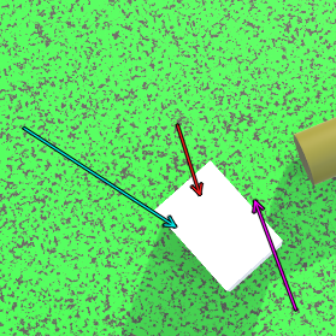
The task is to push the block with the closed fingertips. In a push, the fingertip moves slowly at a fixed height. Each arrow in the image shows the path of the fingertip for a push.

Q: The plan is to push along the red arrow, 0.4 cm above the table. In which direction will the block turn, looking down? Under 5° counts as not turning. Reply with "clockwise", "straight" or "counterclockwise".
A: straight
